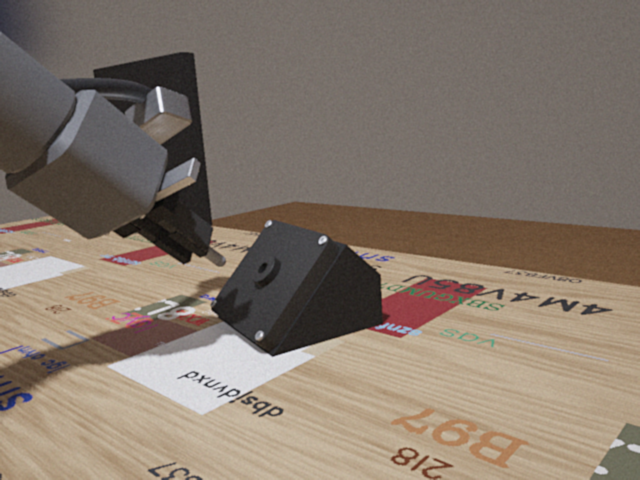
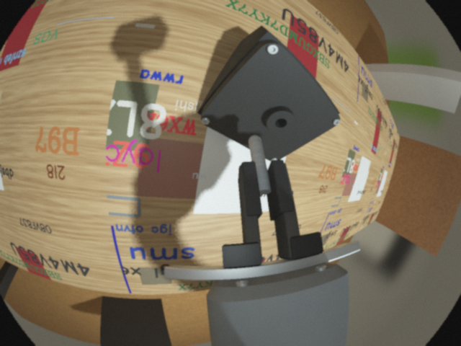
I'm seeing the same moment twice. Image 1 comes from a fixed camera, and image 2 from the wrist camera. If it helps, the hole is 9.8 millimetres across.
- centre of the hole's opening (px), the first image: [262, 267]
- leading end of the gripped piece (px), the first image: [224, 264]
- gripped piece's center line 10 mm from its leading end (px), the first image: [214, 257]
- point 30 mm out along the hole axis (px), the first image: [232, 245]
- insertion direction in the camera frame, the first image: [0.65, 0.55, 0.52]
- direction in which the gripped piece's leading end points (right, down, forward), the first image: [0.58, 0.51, 0.63]
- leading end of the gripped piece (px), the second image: [254, 136]
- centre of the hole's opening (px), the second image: [281, 123]
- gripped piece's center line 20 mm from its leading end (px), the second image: [258, 161]
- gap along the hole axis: 18.2 mm
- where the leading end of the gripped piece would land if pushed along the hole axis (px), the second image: [252, 120]
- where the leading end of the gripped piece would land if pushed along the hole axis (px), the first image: [242, 276]
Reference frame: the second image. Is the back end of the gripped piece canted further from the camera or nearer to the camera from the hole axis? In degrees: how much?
6.6° further
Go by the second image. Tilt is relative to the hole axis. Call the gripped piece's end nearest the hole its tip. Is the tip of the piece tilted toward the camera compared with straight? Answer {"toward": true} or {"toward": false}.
{"toward": true}
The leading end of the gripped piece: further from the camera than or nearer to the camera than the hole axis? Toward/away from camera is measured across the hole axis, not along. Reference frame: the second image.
nearer
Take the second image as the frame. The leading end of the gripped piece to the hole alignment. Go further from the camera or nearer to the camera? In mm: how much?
7.4 mm further
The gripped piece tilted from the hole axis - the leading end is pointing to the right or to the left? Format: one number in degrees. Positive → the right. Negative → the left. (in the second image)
-4.7
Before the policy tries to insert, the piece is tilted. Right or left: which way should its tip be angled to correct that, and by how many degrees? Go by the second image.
Right, 4.7 degrees
